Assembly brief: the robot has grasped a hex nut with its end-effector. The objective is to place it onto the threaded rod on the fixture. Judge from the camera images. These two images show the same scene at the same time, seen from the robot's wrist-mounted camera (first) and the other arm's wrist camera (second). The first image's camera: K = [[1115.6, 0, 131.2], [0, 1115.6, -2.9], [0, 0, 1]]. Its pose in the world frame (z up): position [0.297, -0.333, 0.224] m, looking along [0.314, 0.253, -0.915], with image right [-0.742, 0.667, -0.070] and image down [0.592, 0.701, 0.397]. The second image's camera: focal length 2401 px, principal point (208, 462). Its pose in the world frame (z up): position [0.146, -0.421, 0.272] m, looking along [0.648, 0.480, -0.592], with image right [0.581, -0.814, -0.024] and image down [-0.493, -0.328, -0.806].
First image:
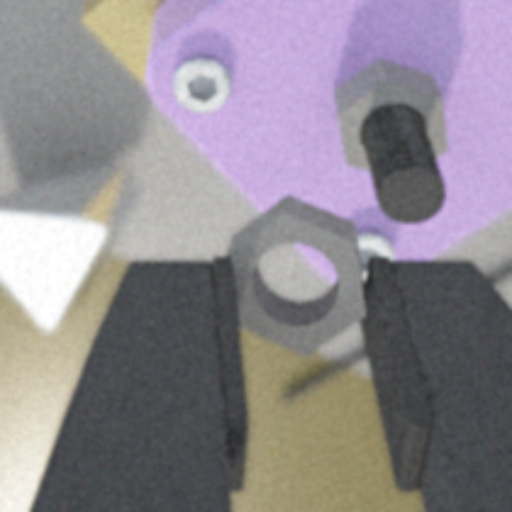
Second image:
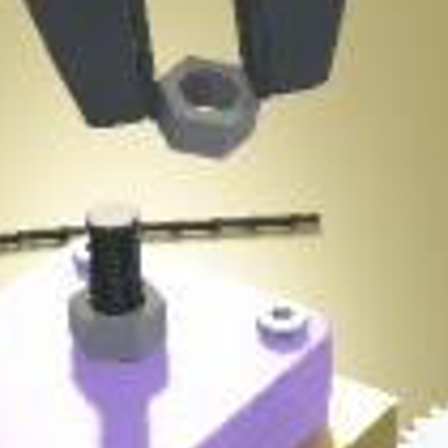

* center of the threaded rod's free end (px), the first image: (412, 197)
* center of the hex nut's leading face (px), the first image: (298, 261)
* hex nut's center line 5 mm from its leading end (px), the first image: (295, 284)
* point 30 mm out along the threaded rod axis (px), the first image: (491, 477)
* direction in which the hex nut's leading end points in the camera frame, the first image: [0.20, -0.11, 0.97]
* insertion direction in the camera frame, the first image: [0.07, -0.40, 0.91]
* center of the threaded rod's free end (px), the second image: (112, 214)
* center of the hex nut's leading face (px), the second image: (201, 126)
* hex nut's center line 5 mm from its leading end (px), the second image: (209, 91)
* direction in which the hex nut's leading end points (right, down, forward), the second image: [-0.17, 0.62, 0.77]
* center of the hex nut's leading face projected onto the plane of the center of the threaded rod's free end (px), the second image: (203, 199)
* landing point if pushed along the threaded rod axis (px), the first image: (292, 198)
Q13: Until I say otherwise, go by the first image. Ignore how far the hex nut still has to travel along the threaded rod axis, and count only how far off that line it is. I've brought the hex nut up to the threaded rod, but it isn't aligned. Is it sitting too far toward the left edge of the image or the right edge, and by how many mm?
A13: The left edge, 9.9 mm
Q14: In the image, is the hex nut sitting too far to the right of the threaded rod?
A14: No
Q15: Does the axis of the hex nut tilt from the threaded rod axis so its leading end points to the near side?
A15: no
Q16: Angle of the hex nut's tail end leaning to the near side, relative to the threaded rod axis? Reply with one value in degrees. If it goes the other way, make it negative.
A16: 18
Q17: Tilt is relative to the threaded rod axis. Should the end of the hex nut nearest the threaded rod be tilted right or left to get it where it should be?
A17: left
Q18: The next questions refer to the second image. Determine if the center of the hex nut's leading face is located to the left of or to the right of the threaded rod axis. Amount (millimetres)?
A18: right, 9.8 mm
